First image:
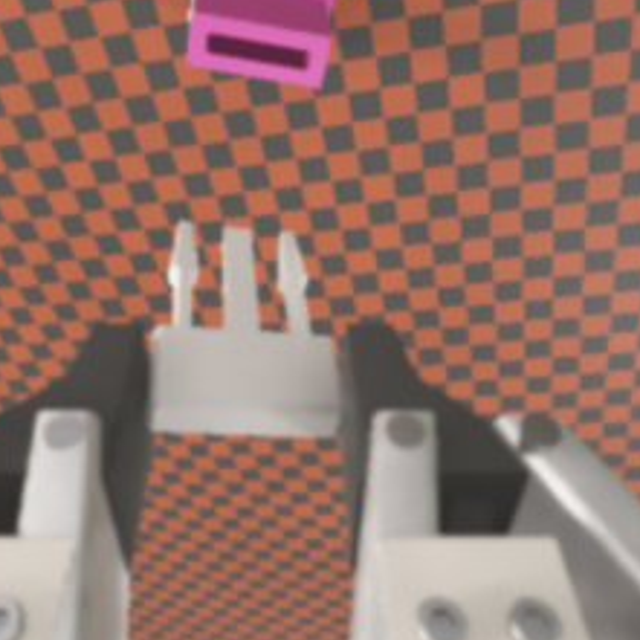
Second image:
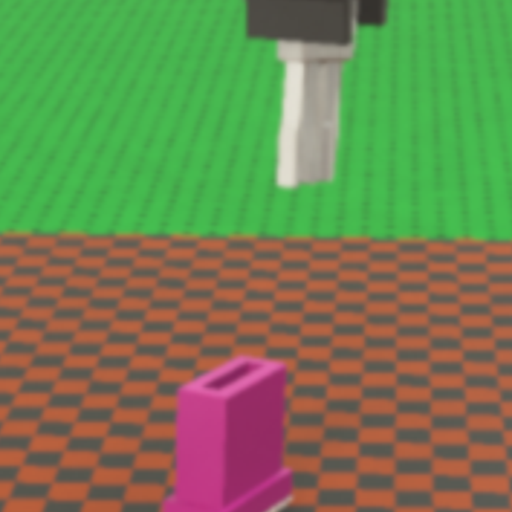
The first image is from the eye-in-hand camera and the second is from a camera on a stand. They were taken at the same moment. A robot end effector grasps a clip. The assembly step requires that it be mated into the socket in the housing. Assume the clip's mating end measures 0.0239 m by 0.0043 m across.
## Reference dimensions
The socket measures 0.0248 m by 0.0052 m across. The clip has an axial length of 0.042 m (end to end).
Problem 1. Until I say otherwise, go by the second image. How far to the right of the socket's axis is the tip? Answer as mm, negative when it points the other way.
+15.2
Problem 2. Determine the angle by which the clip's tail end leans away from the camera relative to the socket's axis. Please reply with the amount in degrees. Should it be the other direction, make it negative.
+5
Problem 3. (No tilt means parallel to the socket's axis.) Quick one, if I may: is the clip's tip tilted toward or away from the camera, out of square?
Toward
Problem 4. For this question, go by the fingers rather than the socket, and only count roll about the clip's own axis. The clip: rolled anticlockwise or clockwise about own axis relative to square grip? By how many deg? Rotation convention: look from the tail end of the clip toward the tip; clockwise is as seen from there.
clockwise, 11 deg
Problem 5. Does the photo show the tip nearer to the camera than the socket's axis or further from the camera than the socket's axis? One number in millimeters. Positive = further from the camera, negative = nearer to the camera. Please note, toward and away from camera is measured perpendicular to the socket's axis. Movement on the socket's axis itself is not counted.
-7.2
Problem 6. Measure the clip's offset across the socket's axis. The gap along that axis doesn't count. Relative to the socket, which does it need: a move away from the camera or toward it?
away
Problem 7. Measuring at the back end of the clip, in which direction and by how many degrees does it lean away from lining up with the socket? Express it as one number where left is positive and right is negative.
-2°
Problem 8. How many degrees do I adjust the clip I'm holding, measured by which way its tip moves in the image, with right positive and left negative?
2°
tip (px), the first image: [236, 235]
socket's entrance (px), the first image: [258, 52]
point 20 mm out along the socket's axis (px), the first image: [255, 88]
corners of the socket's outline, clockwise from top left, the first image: [206, 31], [312, 50], [307, 71], [204, 53]
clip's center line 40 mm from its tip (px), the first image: [247, 410]
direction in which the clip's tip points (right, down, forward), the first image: [-0.10, -0.59, 0.80]
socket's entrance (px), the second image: [233, 375]
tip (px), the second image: [305, 182]
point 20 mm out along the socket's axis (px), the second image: [236, 295]
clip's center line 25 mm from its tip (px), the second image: [314, 70]
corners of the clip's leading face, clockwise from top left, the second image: [276, 185], [316, 178], [333, 180], [294, 187]
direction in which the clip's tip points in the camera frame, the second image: [-0.08, 0.95, 0.31]
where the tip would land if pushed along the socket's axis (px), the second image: [296, 387]
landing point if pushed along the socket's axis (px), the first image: [247, 115]
